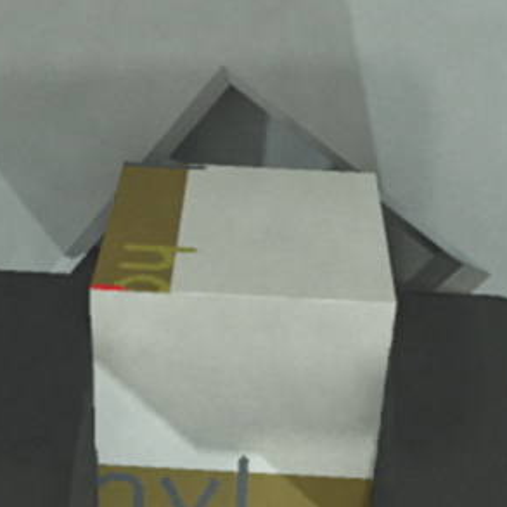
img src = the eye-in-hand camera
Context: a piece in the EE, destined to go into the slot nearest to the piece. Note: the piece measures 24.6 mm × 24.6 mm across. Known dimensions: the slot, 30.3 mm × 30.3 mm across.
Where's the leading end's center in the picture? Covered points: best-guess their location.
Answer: x=244, y=274
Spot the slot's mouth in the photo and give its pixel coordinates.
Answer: x=255, y=279
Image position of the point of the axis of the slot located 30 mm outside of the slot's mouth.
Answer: x=196, y=471
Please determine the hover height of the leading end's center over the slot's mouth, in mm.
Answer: 2
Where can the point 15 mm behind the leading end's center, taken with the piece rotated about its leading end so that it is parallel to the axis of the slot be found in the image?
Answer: x=215, y=360
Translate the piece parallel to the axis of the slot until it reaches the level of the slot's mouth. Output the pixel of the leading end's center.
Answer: x=247, y=262
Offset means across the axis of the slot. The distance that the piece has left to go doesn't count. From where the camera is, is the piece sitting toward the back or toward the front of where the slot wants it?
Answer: front
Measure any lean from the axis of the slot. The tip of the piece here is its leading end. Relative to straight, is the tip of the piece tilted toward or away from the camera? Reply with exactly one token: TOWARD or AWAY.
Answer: AWAY
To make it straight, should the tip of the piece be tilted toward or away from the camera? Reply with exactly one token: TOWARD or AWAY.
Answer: TOWARD
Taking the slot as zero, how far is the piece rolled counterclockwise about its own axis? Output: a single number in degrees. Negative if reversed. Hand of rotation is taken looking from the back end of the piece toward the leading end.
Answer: +35
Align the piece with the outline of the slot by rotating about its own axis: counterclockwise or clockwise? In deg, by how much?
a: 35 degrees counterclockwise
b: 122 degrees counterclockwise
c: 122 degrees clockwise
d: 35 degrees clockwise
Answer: d
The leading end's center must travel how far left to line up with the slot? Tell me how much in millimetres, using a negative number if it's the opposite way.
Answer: -1
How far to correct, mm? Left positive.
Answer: -1 mm
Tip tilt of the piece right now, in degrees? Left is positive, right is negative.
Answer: +8°
